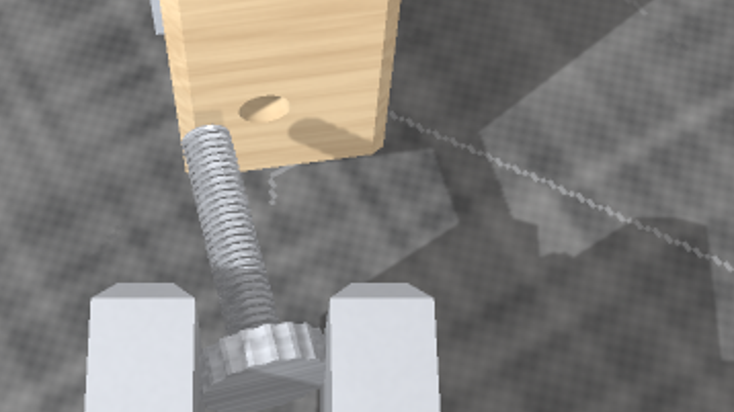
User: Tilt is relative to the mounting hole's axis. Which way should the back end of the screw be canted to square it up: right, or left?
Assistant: It should be canted left.
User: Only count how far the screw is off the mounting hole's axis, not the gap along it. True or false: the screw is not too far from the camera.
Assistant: True
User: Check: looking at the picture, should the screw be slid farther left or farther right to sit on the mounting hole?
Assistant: Farther right
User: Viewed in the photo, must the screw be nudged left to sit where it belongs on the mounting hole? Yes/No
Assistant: No
